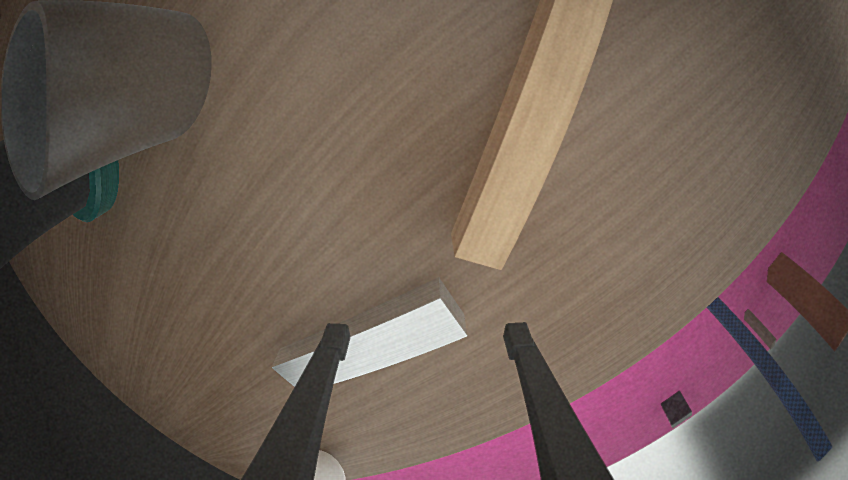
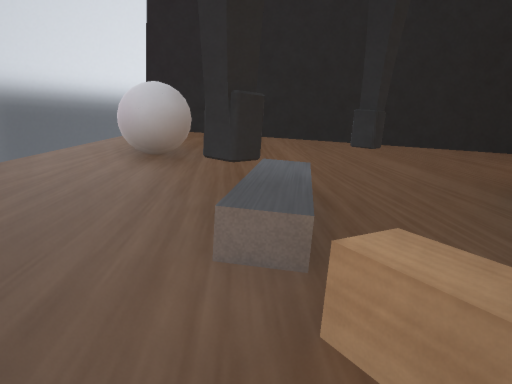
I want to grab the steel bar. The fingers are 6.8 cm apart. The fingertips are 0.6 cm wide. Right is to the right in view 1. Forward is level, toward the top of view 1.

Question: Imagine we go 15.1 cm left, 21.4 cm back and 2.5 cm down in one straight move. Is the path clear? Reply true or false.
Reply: false
